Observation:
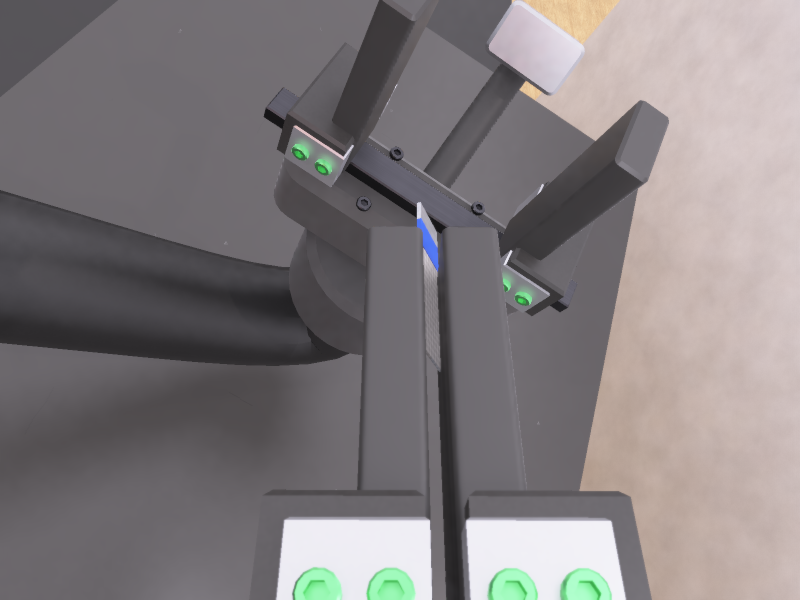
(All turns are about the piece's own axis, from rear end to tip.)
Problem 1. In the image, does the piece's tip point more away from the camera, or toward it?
away
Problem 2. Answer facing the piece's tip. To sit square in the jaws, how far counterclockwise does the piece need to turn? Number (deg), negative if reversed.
22
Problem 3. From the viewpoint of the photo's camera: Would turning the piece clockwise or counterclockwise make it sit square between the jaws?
clockwise
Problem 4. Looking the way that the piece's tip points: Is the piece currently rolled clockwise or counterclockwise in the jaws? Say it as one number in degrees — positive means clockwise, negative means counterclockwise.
-22
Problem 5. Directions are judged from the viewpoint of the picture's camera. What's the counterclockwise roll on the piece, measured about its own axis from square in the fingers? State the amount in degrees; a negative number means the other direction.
22
